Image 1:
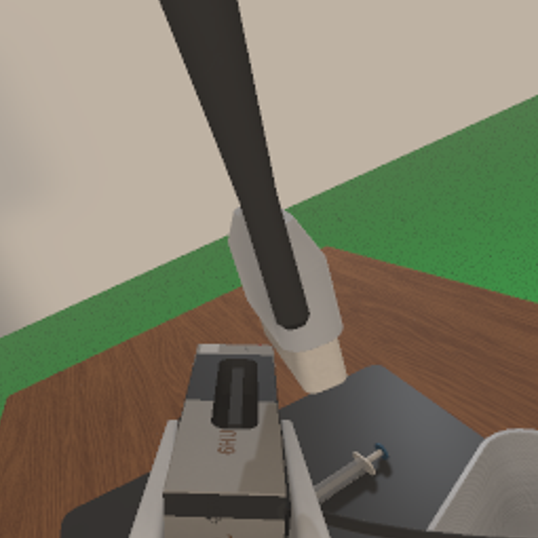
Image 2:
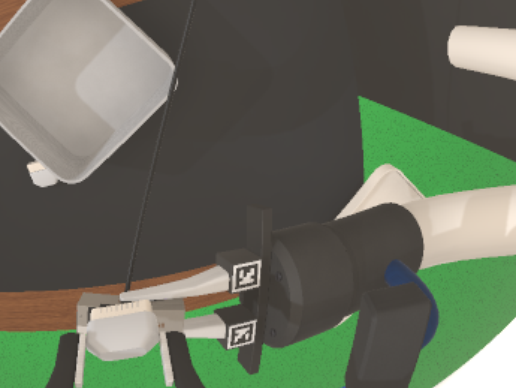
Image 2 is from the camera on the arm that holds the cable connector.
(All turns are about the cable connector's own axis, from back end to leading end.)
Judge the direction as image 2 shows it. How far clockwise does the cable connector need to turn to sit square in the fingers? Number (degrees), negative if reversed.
14.4

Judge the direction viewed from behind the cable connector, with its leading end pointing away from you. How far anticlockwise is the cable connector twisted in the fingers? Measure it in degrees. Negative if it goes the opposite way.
14.4

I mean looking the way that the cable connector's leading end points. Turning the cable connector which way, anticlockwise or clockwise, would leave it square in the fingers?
clockwise

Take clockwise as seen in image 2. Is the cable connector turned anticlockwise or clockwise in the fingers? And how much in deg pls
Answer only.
anticlockwise, 14.4°
